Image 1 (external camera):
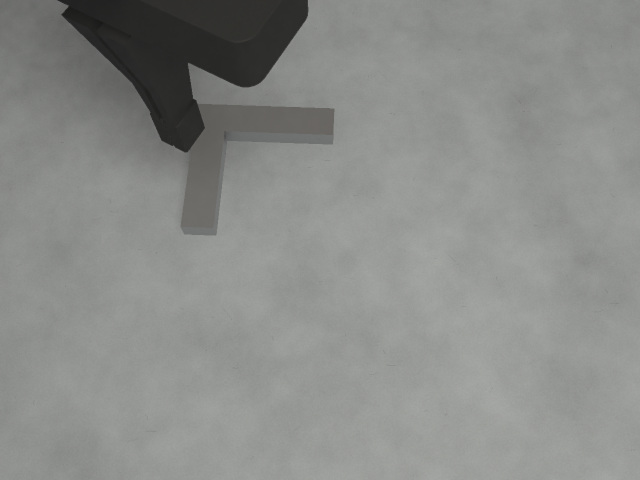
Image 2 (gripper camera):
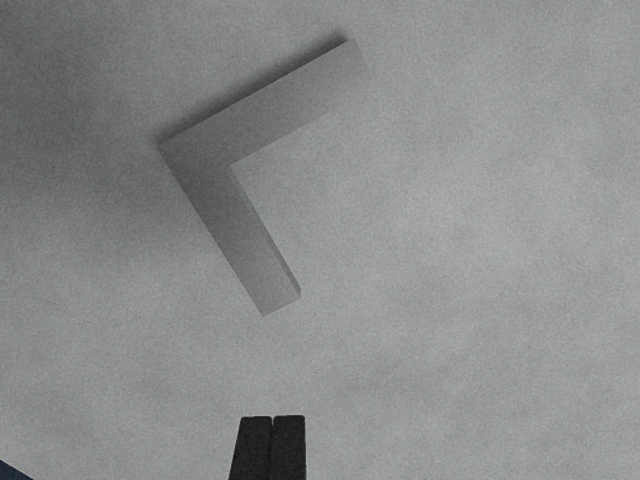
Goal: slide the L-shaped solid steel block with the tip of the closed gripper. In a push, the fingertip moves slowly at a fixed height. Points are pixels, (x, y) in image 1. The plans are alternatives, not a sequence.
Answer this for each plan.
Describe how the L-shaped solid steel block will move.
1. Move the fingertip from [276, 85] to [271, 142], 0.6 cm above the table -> It slides, and turns clockwise by about 25° (seen from above).
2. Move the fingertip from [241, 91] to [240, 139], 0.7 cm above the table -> It slides along with almost no turn.
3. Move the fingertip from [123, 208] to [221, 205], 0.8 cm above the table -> It slides, and turns counterclockwise by about 25° (seen from above).
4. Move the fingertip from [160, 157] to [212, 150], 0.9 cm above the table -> It slides along with almost no turn.
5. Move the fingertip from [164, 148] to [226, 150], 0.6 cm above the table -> It slides along with almost no turn.
